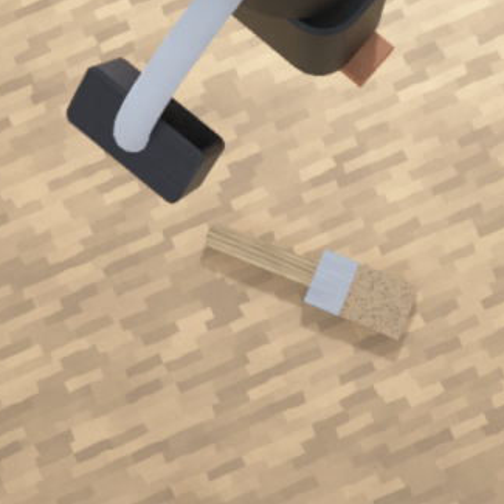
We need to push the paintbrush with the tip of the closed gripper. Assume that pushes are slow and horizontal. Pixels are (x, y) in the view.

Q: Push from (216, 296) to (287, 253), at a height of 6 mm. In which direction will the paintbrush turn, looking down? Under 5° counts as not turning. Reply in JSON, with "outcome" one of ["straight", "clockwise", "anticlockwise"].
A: {"outcome": "clockwise"}
